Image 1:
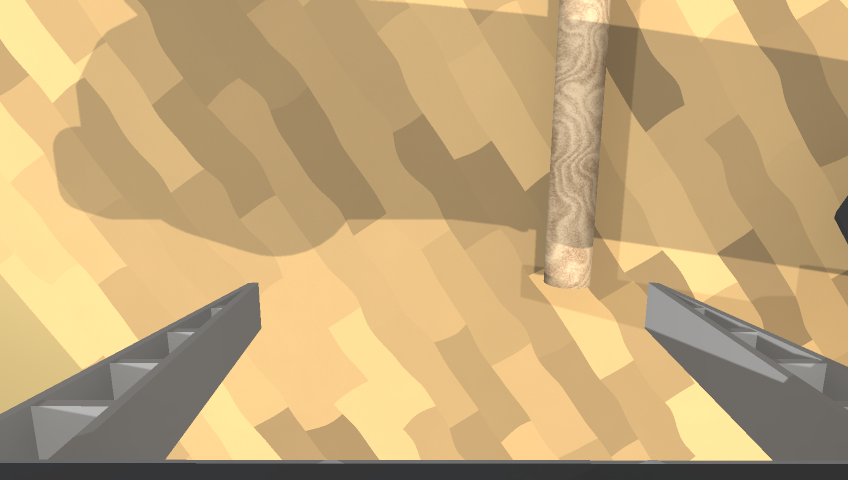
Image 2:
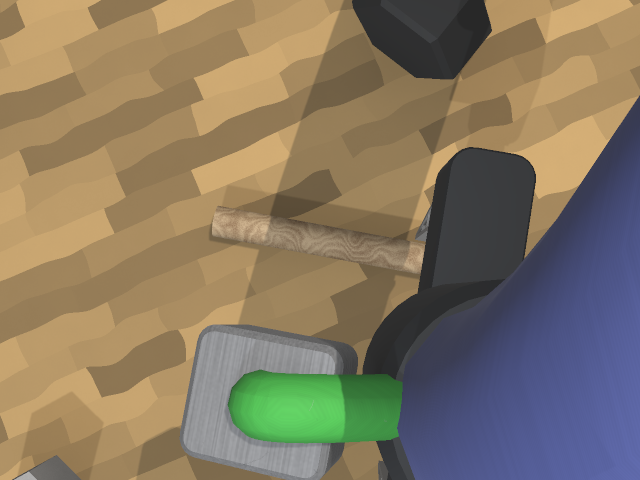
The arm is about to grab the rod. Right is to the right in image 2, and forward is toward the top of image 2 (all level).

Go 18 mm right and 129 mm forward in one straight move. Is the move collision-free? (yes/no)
yes
